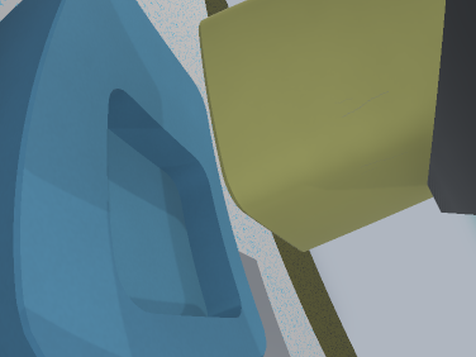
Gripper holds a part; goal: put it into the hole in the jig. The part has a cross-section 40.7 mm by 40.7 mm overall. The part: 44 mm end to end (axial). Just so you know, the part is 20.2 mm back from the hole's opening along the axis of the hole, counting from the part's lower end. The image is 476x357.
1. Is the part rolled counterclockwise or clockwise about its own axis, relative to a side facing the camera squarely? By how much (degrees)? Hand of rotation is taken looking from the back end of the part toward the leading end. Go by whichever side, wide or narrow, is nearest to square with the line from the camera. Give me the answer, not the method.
clockwise, 34 degrees

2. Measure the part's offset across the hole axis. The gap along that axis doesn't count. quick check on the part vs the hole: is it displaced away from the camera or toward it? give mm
away from the camera, 2 mm

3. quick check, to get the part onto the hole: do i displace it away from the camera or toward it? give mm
toward the camera, 2 mm

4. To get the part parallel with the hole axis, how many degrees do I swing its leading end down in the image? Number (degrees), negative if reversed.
0
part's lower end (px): x=249, y=145
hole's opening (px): x=176, y=213
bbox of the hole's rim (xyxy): [110, 76, 247, 318]
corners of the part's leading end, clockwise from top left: x=197, y=17, x=259, y=119, x=303, y=253, x=228, y=202
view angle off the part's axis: 79 degrees
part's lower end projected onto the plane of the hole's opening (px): x=167, y=184
